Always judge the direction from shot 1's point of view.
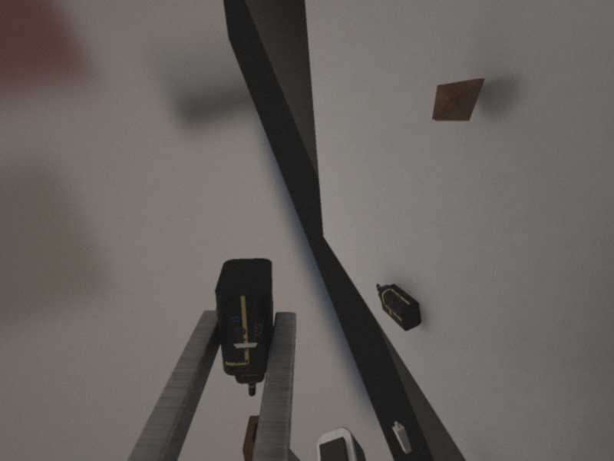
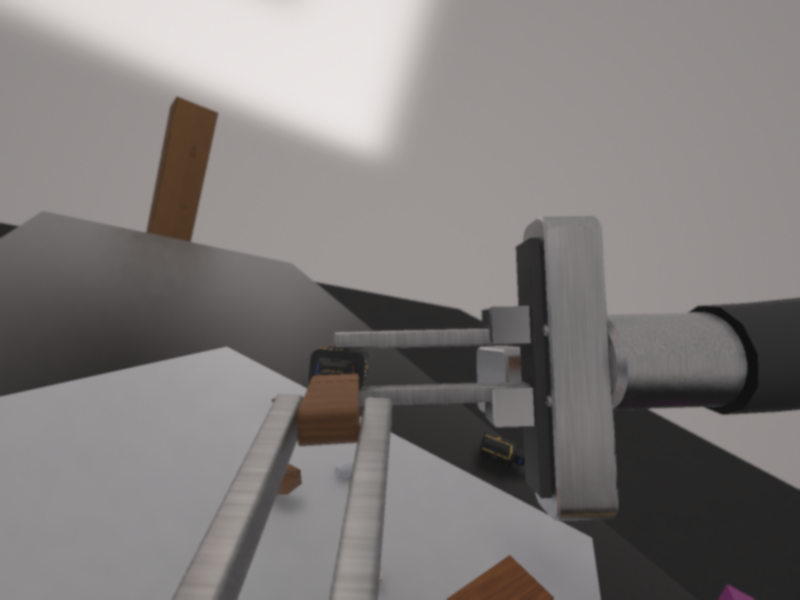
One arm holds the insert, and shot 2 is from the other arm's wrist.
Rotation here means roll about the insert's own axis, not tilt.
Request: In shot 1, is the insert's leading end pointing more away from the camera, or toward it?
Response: away
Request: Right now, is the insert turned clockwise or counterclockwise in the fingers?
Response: counterclockwise
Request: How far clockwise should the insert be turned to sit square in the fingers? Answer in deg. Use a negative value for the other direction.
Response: 6
